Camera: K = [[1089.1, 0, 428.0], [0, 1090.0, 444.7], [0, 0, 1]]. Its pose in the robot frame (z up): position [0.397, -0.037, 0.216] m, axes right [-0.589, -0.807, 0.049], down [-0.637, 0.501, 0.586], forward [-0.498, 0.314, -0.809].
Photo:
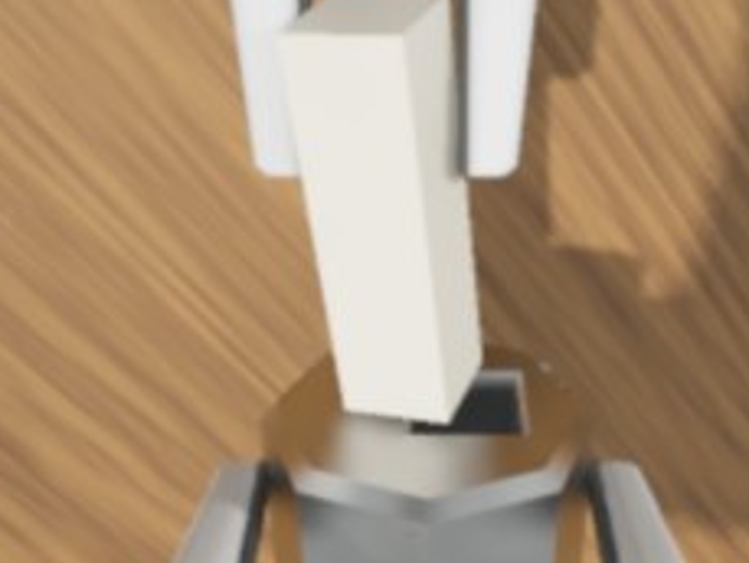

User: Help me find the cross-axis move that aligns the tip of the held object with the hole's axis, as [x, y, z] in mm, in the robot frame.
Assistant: [-4.5, -6.3, 2.1]
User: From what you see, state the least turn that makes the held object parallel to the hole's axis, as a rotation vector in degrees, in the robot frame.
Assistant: [2, 2, -6]
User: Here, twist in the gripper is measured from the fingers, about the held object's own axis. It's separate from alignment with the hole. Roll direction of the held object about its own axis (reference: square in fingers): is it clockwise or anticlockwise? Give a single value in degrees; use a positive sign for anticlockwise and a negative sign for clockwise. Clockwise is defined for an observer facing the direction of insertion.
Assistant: -20
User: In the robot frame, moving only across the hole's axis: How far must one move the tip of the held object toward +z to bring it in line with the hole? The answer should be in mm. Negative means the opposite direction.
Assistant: 2.1
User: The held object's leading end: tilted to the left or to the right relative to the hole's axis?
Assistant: Right
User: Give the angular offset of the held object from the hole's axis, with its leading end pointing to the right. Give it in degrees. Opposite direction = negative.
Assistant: 6
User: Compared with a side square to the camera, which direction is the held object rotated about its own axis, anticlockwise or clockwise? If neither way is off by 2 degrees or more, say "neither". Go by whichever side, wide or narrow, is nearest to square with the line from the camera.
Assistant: Clockwise
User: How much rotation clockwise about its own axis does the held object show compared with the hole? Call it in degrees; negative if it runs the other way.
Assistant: 20
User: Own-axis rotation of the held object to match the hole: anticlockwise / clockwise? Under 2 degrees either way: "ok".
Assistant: Anticlockwise
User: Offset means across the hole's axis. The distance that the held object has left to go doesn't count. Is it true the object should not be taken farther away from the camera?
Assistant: Yes
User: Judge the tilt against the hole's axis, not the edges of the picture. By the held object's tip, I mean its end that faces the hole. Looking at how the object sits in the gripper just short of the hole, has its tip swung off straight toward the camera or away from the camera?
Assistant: Its tip has swung 3° away from the camera.
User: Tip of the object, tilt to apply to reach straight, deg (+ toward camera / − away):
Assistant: 3°
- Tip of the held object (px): (414, 384)
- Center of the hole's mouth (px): (464, 402)
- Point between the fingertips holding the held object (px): (386, 174)
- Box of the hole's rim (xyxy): [408, 373, 524, 432]
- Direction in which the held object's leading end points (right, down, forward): [0.11, 0.79, 0.61]
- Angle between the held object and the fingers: 21 degrees
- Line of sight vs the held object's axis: 56 degrees
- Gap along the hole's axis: 2.1 mm
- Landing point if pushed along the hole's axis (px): (415, 396)
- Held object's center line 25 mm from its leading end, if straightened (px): (413, 235)
